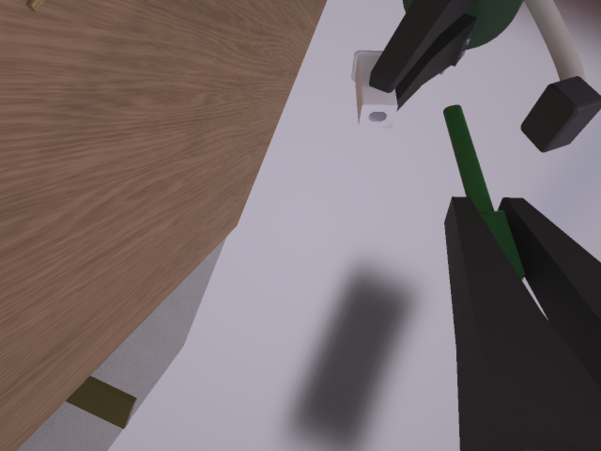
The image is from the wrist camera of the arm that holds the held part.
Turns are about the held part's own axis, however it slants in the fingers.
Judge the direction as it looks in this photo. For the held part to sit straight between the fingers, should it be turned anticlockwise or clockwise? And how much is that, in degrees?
17° clockwise

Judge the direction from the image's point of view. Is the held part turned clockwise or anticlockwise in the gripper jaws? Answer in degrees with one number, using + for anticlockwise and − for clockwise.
+17
